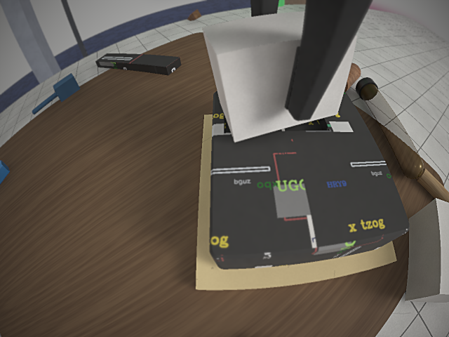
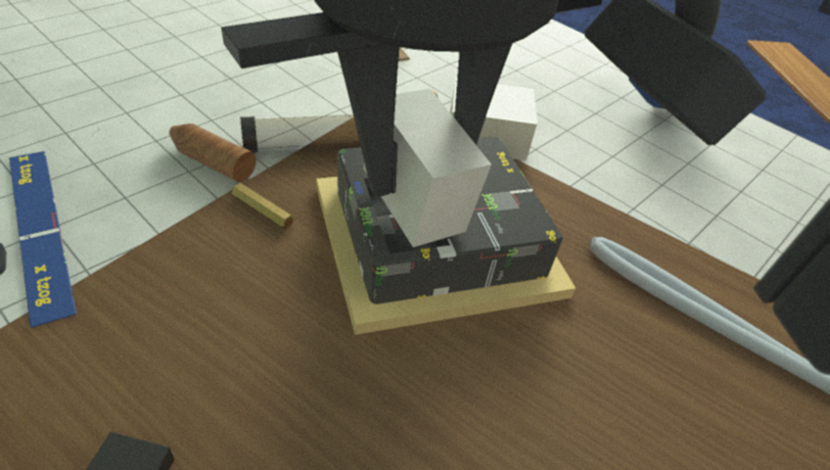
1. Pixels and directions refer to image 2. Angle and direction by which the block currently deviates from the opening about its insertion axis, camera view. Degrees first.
13° counterclockwise
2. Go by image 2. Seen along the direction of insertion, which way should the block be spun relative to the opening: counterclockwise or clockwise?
It should be spun clockwise.
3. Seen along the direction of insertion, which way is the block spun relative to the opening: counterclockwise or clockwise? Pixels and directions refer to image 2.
It's spun counterclockwise.
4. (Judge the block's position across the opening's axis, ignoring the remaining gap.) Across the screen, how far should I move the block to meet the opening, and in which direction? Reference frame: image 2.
3 mm to the left
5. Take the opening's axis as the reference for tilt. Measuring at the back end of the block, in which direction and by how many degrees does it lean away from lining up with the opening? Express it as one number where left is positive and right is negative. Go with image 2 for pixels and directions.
-5°
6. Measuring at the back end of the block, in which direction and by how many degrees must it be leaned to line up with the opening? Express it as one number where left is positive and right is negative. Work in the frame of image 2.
+5°
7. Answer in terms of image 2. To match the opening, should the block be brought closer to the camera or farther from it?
Closer
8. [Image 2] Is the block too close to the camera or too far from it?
Too far
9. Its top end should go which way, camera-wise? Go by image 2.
Away from the camera.
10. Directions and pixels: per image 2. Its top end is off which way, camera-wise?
Toward the camera.
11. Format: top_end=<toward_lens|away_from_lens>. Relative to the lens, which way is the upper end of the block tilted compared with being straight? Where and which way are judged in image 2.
top_end=toward_lens
